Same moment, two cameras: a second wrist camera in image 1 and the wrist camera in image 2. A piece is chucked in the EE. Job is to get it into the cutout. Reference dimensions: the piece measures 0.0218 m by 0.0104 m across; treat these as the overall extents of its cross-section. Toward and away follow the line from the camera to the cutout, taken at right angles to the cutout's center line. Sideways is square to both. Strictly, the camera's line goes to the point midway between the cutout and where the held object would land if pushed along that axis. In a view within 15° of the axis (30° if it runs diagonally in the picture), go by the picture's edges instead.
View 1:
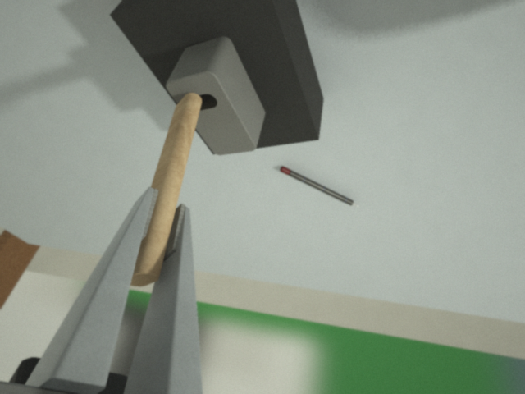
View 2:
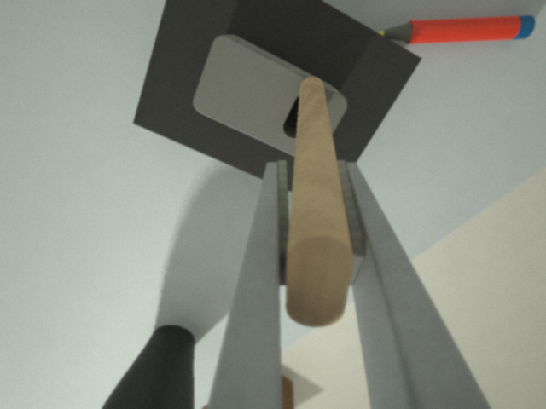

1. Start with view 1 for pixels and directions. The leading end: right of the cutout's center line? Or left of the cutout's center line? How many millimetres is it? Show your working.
Leading end at (188, 105), cutout at (201, 102)
Gap along the axis ≈ 1.4 mm
Pushed straight in, it lands at (189, 103)
Its miss has a component of 10.7 px left
Scale that way ≈ 1.7 px/mm
Offset = 10.7 / 1.7 = 6.3 mm
Answer: Left, 6.3 mm

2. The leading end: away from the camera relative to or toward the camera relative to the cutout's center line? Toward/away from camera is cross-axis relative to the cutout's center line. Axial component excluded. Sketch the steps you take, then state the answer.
View 1: leading end at (188, 105), cutout at (201, 102)
View 2: leading end at (311, 101), cutout at (299, 116)
Let g be the gap along the axis, d the offset away from view 1's camera, and s the offset to the right in view 1
s ≈ -6.3 mm
In view 1 it looks 4.7 mm out along the axis: 0.71 g + 0.7 d + 0.02 s = 4.7
In view 2 it looks -4.3 mm out along the axis: 0.23 g - 0.97 d - 0.1 s = -4.3
Solving: g = 1.4 mm, d = 5.4 mm
Answer: Away

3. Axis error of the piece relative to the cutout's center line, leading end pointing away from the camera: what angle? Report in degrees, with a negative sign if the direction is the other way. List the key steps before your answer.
Leading end at (188, 105)
50 mm back along its center line: (170, 168)
If it were straight, that would be at (159, 167)
The difference has a component of 3.3 px toward the camera
At about 0.98 px/mm, that's 3.3 / 0.98 = 3.4 mm
Its back end leans asin(3.4 / 50) = 4° that way, so its leading end points away from the camera
Answer: 4

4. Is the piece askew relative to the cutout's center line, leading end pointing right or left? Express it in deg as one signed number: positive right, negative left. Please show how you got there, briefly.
Leading end at (188, 105)
50 mm back along its center line: (170, 168)
If it were straight, that would be at (159, 167)
The difference has a component of 10.8 px right
At about 1.97 px/mm, that's 10.8 / 1.97 = 5.5 mm
Its back end leans asin(5.5 / 50) = 6° that way, so its leading end points left
Answer: -6

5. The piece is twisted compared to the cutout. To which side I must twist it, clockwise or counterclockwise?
Clockwise

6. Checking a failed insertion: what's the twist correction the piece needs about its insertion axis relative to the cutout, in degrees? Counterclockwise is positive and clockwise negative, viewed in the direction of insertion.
-25°
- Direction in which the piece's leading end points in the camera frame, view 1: [0.06, -0.84, 0.55]
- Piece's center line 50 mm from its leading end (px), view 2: (312, 144)
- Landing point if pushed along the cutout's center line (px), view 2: (310, 101)
